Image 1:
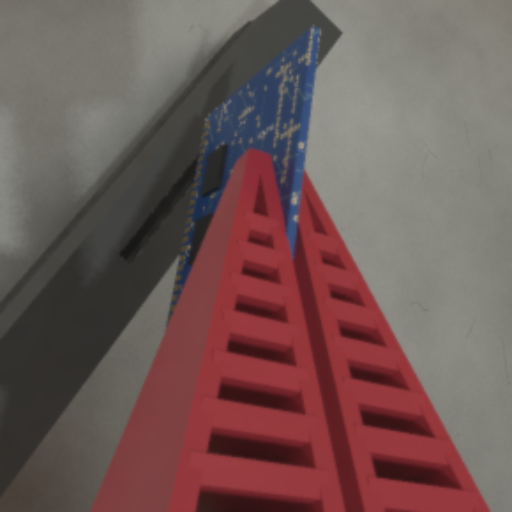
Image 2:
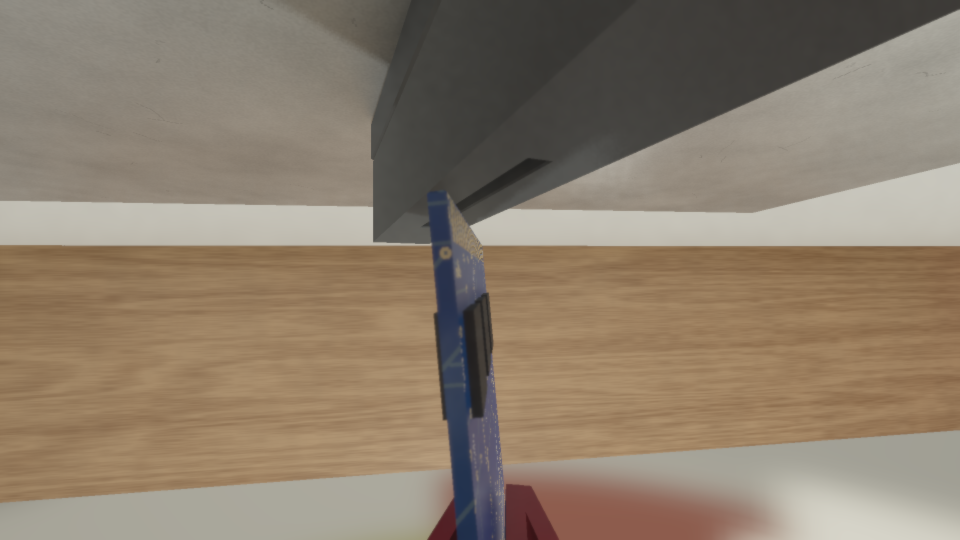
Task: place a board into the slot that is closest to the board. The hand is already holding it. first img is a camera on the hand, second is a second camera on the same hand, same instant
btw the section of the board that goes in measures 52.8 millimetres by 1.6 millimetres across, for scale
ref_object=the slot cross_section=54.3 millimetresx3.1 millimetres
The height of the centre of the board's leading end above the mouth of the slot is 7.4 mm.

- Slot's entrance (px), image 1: (197, 166)
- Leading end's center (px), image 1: (187, 230)
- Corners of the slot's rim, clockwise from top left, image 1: (254, 85), (262, 93), (130, 263), (119, 254)
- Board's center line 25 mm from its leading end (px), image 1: (231, 209)
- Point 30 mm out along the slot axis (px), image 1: (257, 139)
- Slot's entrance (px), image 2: (464, 205)
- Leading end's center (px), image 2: (467, 230)
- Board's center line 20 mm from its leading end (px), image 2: (479, 365)
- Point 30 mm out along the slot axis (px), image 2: (466, 364)
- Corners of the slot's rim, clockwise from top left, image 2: (420, 227), (528, 158), (549, 161), (432, 228)
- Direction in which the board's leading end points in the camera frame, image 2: [-0.09, -1.00, 0.02]
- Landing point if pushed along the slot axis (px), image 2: (466, 180)
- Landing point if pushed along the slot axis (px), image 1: (175, 233)
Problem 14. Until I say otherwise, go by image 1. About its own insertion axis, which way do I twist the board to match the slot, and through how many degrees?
Clockwise, through 26 degrees.
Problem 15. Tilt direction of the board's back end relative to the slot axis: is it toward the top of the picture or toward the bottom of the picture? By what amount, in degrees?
4 degrees up
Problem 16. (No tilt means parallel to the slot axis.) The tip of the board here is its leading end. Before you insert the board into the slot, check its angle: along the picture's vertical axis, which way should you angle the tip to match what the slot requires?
Up
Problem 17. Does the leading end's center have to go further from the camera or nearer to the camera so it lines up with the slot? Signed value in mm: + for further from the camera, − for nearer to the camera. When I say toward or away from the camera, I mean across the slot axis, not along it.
10.7
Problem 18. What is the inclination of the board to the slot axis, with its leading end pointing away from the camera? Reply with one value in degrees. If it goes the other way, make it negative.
2
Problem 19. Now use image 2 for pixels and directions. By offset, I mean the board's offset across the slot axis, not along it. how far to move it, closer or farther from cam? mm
farther, 16.5 mm
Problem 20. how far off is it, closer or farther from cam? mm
closer, 16.5 mm
